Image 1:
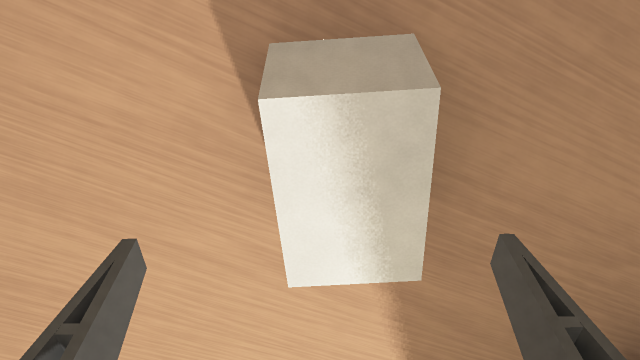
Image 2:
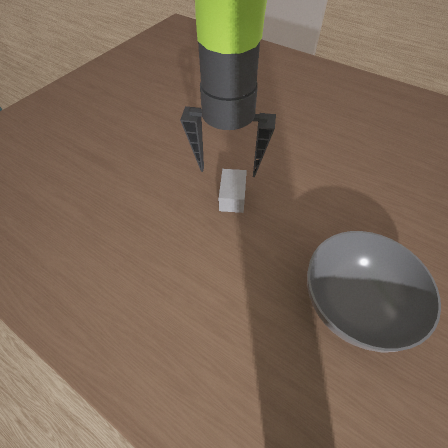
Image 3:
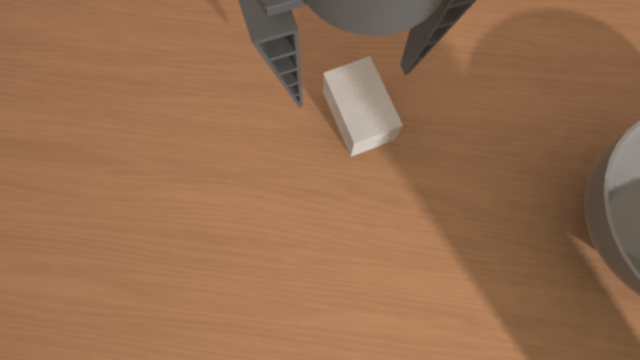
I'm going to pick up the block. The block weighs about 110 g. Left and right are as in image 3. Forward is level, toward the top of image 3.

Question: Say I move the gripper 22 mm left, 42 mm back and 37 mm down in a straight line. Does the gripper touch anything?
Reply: Yes.
